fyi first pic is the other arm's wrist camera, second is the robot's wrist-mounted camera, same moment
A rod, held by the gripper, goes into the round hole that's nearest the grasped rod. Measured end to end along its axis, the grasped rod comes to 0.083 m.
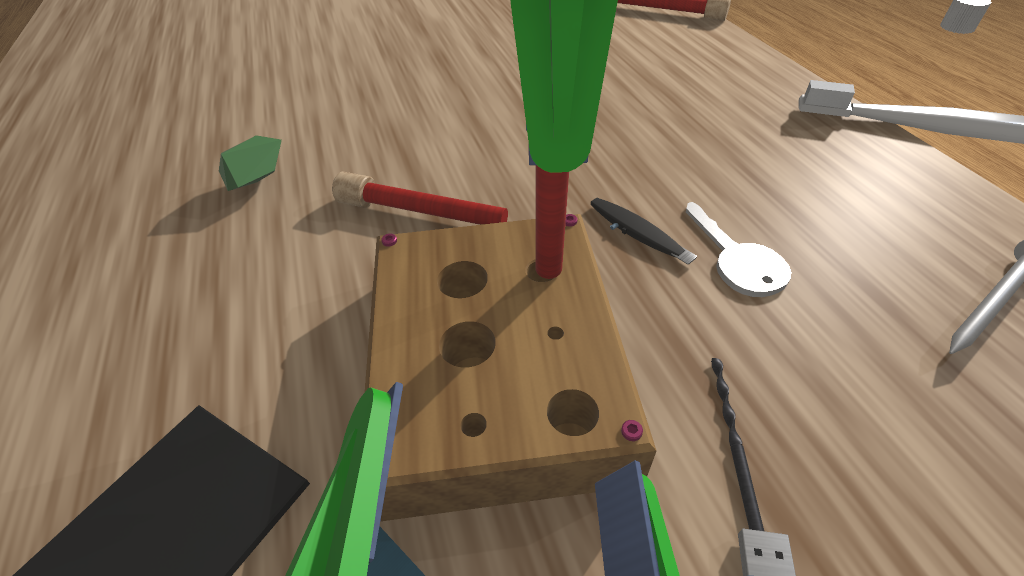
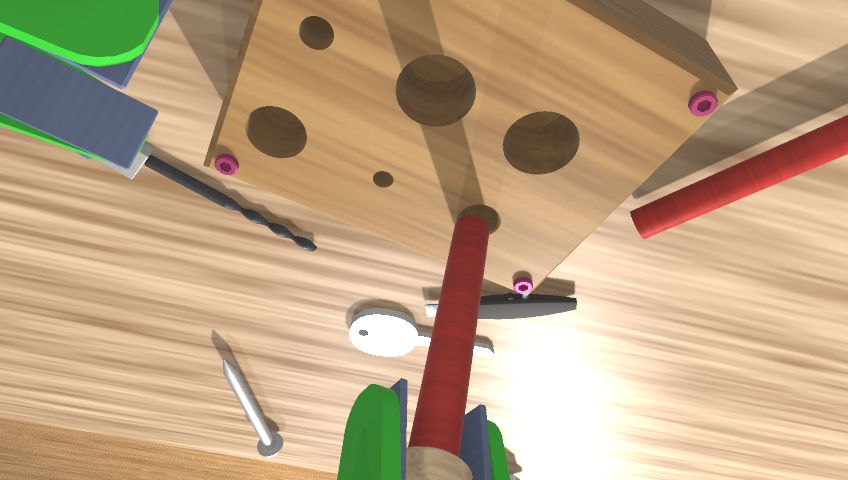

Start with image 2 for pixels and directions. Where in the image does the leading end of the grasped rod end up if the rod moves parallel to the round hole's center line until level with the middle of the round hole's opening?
[471, 225]
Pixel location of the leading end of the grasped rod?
[471, 229]
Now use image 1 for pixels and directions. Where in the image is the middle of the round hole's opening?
[541, 270]
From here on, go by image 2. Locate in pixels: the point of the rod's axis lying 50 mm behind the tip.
[445, 384]
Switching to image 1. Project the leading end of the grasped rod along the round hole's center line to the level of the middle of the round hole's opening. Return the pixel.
[548, 270]
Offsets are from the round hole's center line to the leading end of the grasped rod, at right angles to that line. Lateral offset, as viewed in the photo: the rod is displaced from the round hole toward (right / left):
Right
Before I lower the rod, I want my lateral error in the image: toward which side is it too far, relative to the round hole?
The right.
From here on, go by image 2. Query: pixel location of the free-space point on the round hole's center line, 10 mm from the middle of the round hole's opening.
[479, 247]
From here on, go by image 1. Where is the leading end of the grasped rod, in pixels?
[548, 267]
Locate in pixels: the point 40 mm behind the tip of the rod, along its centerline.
[551, 184]
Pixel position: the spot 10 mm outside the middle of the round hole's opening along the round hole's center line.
[541, 249]
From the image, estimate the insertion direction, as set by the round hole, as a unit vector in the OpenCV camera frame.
[0.04, 0.67, 0.74]
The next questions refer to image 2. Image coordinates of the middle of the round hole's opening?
[478, 220]
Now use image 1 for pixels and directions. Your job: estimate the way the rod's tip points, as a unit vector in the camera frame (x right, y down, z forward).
[0.04, 0.56, 0.83]
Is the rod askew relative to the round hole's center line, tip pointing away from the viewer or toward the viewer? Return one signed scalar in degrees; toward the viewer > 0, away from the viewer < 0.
-8
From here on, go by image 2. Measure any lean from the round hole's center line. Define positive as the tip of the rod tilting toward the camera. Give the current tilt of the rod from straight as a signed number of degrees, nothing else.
-5
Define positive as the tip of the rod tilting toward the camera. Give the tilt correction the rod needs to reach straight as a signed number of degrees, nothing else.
5
